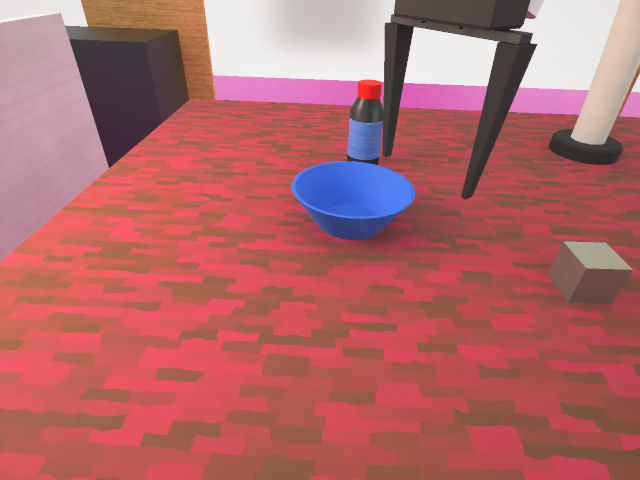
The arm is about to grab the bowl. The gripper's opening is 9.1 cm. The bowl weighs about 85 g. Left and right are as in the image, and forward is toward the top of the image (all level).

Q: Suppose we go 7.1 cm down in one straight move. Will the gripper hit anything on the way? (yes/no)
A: yes
